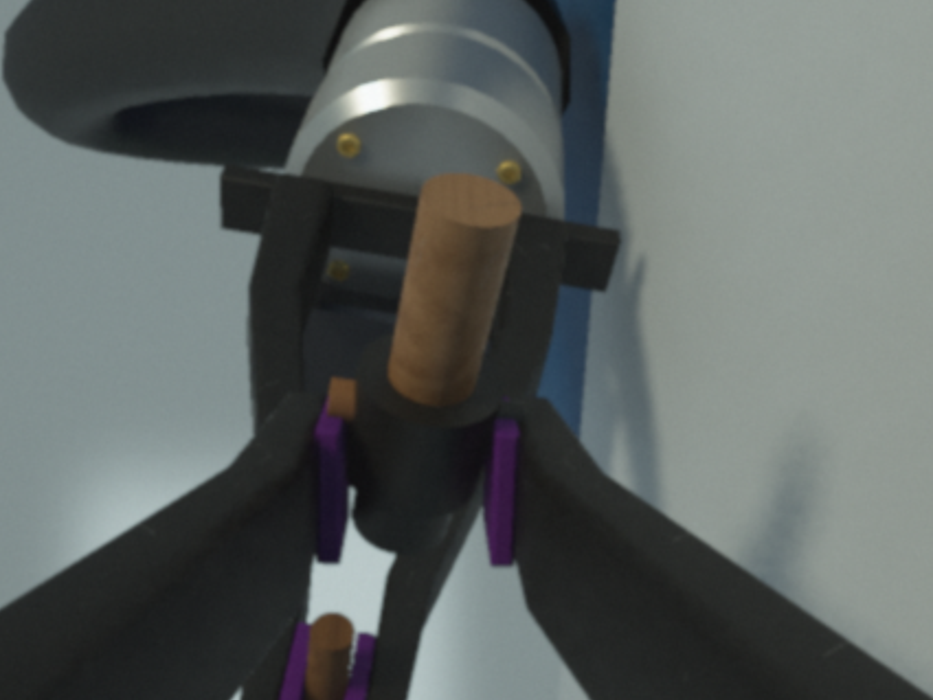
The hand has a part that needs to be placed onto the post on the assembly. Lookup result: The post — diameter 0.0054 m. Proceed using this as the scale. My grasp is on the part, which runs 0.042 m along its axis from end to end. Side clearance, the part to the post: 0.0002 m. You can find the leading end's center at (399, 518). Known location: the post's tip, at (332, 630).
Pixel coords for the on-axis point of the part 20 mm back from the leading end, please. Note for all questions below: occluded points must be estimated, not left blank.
(429, 387)

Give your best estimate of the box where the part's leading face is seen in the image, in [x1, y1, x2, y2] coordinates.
[350, 483, 447, 557]

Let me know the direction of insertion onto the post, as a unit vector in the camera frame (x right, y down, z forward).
[-0.14, 0.74, 0.66]

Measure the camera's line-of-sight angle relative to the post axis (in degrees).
35

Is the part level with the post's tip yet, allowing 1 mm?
No

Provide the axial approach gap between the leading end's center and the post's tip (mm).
16.2

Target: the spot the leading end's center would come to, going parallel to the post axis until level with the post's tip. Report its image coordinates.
(385, 603)

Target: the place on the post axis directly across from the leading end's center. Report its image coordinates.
(341, 545)

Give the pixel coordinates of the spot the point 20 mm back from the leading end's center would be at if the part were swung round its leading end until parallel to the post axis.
(420, 389)

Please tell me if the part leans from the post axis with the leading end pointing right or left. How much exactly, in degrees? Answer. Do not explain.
2° left

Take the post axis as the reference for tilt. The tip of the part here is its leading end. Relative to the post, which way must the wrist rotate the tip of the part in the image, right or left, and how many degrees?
Right, 2 degrees

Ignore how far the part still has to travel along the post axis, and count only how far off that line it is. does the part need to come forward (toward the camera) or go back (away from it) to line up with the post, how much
forward, 4.9 mm

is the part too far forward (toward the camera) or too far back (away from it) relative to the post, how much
too far back, 4.9 mm

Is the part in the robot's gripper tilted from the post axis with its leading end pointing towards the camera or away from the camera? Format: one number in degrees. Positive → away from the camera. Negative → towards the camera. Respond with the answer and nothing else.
-1
